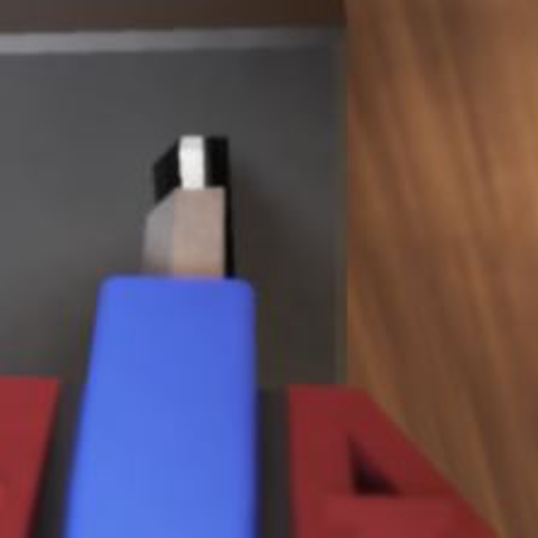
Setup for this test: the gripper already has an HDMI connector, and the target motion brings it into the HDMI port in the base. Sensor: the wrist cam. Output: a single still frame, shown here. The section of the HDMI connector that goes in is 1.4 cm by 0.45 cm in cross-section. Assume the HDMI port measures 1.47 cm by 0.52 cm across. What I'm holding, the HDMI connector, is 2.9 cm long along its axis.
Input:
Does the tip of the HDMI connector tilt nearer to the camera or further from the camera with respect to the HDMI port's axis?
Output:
Further
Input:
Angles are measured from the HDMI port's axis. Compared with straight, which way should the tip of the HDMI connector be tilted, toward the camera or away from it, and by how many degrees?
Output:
Toward the camera, 2.3°
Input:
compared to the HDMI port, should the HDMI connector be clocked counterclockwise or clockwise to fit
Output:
counterclockwise
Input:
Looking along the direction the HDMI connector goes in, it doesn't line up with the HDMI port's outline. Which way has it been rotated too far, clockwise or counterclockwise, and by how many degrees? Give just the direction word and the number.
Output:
clockwise 2.7
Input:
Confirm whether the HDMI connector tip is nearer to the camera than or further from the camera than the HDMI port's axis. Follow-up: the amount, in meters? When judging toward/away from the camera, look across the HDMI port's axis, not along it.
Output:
0.0034 m nearer
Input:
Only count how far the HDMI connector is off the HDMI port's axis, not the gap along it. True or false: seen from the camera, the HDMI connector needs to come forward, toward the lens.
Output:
False
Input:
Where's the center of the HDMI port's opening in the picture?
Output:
[194, 223]
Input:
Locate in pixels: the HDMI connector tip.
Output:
[186, 278]
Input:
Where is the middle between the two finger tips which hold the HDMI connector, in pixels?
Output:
[175, 469]
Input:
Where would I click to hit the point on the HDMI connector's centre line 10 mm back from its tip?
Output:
[178, 398]
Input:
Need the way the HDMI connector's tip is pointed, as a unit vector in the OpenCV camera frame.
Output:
[0.05, -0.45, 0.89]
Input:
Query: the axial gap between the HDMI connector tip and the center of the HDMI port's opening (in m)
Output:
0.0091
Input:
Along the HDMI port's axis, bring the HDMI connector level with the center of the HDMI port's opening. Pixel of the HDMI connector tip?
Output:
[191, 184]
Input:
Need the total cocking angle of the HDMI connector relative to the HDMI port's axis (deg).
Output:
2.3
